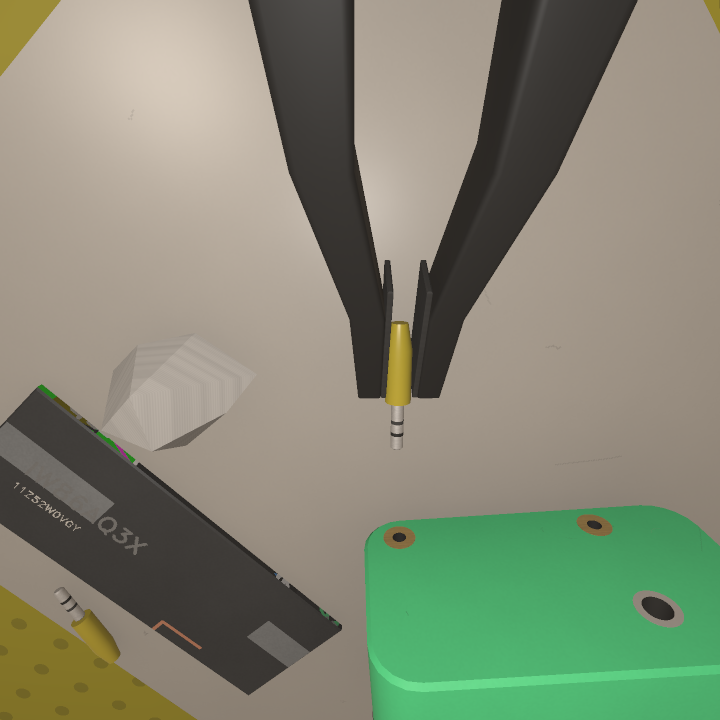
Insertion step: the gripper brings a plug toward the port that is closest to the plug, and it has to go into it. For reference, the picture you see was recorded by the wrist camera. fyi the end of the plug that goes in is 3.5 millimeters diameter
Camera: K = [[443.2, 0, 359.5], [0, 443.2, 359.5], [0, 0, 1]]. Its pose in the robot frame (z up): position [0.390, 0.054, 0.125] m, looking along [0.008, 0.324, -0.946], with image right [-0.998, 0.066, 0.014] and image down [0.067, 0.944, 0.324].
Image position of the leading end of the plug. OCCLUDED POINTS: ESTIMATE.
[396, 448]

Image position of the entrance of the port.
[399, 537]

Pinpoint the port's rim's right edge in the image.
[406, 537]

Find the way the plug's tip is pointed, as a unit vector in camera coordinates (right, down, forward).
[0.00, 0.96, 0.28]

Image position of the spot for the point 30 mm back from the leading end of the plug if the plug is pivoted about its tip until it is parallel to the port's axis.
[391, 345]

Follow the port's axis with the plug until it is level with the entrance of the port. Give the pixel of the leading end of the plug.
[400, 539]

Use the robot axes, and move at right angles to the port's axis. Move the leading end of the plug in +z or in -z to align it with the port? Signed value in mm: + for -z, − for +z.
+1

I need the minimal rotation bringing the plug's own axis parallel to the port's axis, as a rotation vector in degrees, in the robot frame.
[-3, 0, 4]

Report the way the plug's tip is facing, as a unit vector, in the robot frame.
[0.07, 1.00, 0.04]

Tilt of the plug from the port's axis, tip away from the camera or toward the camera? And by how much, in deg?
Toward, 3 degrees

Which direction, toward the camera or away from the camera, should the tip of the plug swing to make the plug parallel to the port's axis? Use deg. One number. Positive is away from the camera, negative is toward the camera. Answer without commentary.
+3

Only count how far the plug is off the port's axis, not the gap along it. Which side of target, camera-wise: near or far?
Near.

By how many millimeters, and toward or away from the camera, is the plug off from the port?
1 mm toward the camera.

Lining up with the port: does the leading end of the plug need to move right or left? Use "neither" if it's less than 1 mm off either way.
neither

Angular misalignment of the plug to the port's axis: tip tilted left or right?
Left

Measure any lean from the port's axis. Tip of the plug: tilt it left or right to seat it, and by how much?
Right by 4°
